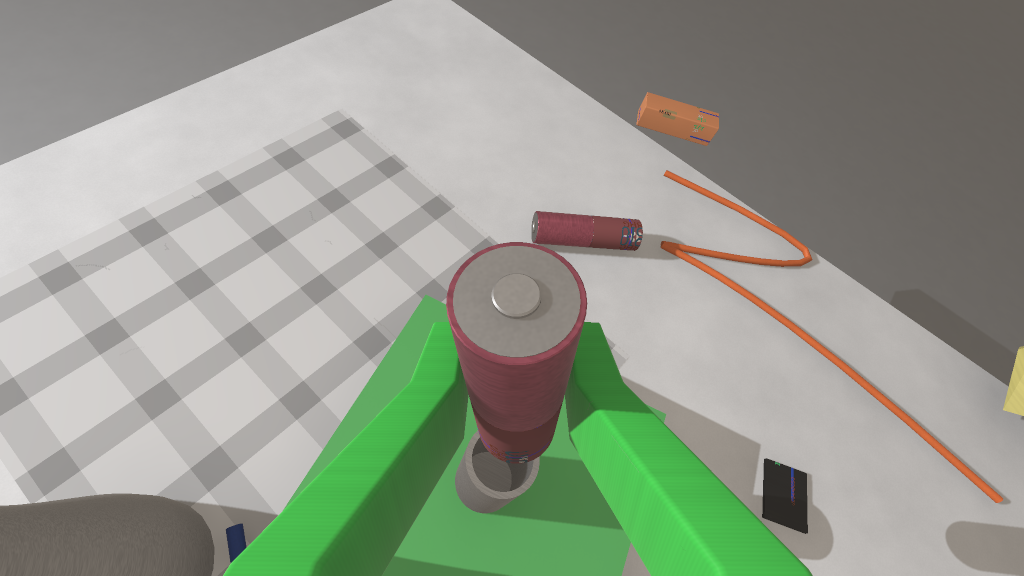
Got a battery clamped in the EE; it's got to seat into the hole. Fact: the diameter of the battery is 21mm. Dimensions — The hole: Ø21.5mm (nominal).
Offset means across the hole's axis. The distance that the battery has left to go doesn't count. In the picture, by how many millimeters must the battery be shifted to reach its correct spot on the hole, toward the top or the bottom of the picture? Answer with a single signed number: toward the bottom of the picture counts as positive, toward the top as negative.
+1.3 mm
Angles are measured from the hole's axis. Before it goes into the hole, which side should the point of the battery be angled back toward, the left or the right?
It should be angled back toward the left.
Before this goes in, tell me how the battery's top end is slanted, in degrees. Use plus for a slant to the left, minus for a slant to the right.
+10.5°
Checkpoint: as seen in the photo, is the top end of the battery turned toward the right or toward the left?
left
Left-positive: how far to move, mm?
-2.8 mm
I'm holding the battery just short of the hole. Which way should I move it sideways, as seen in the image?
Right.
